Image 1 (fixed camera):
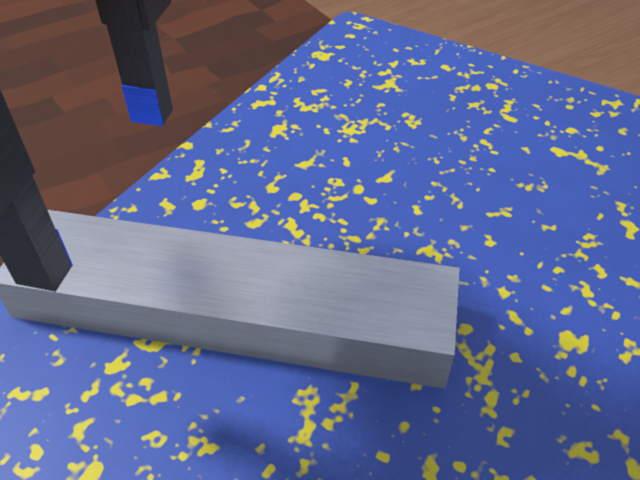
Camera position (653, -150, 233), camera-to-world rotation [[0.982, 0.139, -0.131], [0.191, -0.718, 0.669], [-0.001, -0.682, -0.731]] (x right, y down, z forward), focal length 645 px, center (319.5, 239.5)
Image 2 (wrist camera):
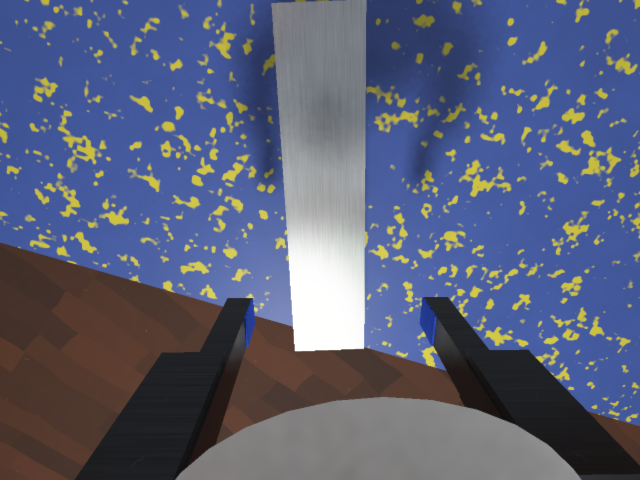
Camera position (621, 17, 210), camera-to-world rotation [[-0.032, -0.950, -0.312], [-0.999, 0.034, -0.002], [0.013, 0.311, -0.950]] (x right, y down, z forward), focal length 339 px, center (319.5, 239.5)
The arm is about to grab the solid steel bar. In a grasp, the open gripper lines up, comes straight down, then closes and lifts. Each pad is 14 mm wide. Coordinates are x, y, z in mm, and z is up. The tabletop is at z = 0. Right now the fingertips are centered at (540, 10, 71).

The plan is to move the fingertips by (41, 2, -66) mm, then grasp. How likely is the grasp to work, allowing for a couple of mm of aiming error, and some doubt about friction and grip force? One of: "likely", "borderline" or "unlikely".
borderline

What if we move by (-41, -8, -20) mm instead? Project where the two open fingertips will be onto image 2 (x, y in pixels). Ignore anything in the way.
(282, 356) and (420, 355)

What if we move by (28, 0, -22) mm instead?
(256, 239) and (411, 239)

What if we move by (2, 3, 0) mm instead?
(247, 307) and (415, 306)

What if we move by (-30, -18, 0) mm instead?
(297, 363) and (454, 362)

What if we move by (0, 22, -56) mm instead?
(234, 267) and (359, 266)

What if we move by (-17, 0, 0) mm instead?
(257, 343) and (418, 342)

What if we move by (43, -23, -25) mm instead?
(301, 207) and (457, 206)

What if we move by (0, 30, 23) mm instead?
(169, 343) and (363, 341)
